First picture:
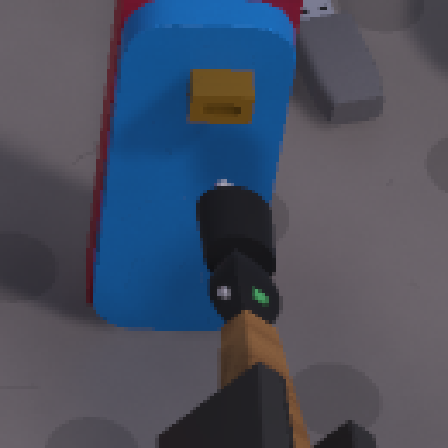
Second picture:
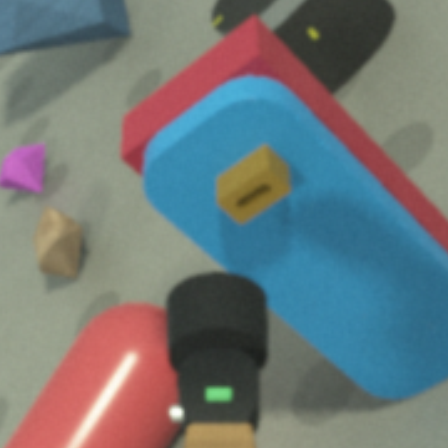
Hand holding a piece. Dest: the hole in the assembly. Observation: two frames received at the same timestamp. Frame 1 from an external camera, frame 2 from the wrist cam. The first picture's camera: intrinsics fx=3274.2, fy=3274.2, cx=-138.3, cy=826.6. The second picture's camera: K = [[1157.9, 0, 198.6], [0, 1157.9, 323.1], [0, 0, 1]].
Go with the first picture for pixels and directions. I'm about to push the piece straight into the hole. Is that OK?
No. Tilt the piece's tail end 3° left and 3° away from the camera, pivoting on its tip. Turn it 40° counterclockwise, as seen from its tail end. Shift the piece 1 mm left and 9 mm away from the camera. Then push it straight in.
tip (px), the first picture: (231, 190)
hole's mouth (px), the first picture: (221, 110)
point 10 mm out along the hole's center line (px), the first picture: (223, 157)
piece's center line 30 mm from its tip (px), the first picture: (249, 335)
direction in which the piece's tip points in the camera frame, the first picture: [-0.02, -0.81, 0.59]
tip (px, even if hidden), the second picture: (216, 279)
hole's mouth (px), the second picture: (253, 196)
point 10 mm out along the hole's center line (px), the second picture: (256, 240)
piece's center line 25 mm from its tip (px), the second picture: (219, 415)
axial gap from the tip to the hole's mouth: 25 mm
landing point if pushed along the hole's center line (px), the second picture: (212, 161)
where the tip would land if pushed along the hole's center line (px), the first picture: (225, 68)
